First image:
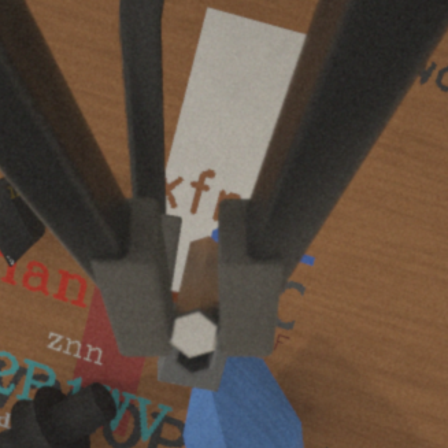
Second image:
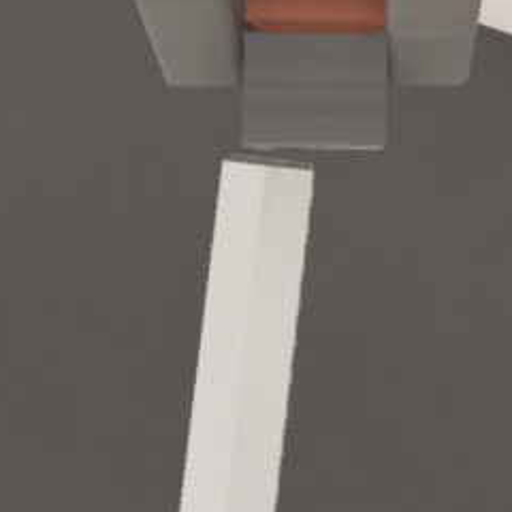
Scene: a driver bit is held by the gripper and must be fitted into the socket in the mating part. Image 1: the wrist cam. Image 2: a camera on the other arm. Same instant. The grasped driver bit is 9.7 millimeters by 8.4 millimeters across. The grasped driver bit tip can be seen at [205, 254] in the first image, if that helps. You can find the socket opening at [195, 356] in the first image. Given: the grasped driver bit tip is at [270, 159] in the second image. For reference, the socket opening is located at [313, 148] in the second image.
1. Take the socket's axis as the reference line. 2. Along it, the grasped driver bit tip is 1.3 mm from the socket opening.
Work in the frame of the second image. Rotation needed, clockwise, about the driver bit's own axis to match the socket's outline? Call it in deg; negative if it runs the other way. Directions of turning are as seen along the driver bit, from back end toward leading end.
+2.6

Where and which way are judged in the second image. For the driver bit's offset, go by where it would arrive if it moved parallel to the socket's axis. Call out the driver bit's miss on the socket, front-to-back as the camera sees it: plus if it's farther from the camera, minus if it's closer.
-27.0 mm
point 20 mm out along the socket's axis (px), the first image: [199, 391]
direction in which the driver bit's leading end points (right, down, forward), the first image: [0.01, -0.35, 0.94]

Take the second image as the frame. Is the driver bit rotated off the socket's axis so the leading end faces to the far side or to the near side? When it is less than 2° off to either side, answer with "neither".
neither
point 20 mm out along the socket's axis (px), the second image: [310, 321]

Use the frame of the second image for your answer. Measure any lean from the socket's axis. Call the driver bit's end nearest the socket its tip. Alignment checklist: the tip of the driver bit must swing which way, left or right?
left
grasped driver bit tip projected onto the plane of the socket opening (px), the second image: [271, 145]
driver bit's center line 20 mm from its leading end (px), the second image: [245, 373]
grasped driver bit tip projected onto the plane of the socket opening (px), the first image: [205, 252]
